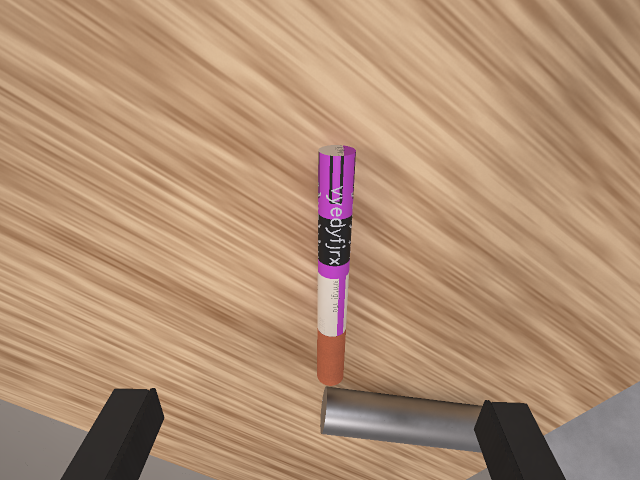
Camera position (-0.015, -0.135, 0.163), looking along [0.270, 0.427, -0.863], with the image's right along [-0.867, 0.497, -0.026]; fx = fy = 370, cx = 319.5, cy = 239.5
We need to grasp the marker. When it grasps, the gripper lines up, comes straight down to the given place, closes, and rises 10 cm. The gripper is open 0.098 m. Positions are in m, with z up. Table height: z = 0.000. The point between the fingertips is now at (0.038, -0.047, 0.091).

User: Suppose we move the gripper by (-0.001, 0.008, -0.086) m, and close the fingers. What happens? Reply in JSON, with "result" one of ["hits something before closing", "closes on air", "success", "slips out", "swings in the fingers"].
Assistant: {"result": "success"}

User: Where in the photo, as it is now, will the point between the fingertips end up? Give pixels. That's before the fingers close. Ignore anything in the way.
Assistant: (332, 267)

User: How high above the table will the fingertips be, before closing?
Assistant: 0.005 m

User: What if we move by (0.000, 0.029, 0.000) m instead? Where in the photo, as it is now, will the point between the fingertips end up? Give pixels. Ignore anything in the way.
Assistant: (360, 455)

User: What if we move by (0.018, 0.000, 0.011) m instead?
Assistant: (265, 459)

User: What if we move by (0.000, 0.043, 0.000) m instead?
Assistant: (378, 475)

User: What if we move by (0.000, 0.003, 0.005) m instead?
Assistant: (323, 428)

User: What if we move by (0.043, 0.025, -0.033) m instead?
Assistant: (265, 403)

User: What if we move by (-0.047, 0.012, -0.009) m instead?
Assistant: (471, 359)
